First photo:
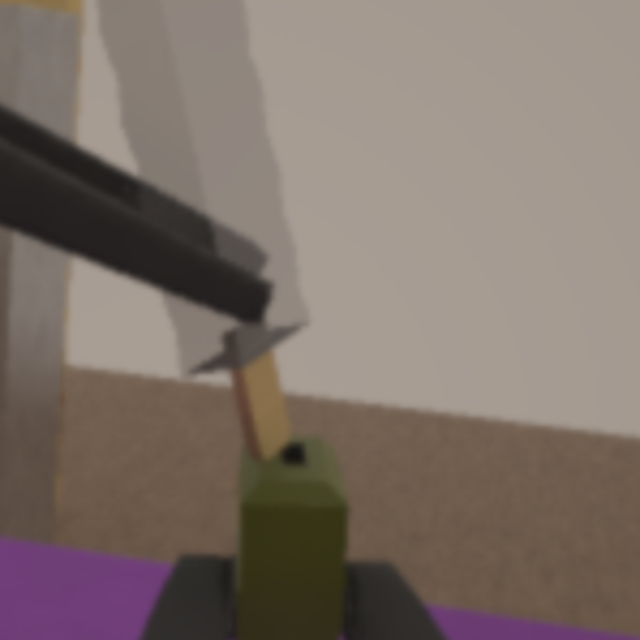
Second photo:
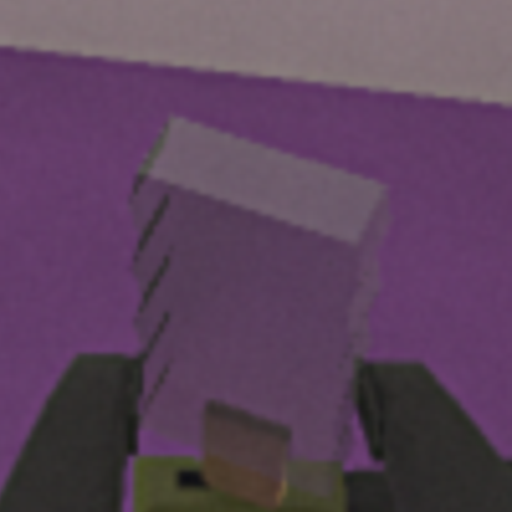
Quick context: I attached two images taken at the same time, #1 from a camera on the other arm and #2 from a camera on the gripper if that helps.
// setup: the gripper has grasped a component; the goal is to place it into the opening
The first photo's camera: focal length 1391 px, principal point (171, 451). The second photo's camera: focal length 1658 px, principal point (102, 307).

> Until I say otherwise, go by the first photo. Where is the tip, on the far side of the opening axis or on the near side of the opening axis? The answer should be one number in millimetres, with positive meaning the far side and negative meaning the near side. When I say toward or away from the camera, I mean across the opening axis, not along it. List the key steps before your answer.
The first photo: tip at (271, 452), opening at (293, 453)
The second photo: tip at (242, 493), opening at (223, 479)
Let g be the gap along the axis, d the offset away from the first photo's camera, and s the offset to the right in the first photo
s ≈ -2.6 mm
In the first photo it looks 0.0 mm out along the axis: 0.97 g + 0.26 d = 0.0
In the second photo it looks 2.3 mm across the axis (right is positive): -1.0 d = 2.3
Solving: g = 0.6 mm, d = -2.3 mm
Answer: -2.3
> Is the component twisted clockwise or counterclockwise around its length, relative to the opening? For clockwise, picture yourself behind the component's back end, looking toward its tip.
Clockwise
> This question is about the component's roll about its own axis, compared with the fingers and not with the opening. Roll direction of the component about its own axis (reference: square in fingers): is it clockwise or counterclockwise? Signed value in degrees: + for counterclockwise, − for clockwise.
-23
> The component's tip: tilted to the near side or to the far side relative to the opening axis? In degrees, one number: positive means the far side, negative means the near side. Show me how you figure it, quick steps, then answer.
If it were straight, the component would be seen about 75° from end-on
It's seen about 76° from end-on
Its back end leans 76 - 75 = 1° to the far side, so its tip points to the near side
Answer: -1
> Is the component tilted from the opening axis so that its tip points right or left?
Right
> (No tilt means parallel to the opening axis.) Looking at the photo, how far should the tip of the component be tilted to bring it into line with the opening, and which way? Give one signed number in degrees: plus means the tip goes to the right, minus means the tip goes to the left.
-14°
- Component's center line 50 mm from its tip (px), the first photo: (180, 39)
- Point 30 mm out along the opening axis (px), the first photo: (304, 210)
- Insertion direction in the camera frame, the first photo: [-0.02, 0.96, 0.26]
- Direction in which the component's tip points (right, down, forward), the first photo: [0.23, 0.95, 0.23]
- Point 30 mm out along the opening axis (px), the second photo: (231, 283)
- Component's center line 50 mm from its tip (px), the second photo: (258, 225)
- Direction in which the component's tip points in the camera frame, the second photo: [0.04, 0.59, 0.81]
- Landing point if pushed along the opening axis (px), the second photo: (242, 497)
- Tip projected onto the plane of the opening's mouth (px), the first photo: (271, 457)
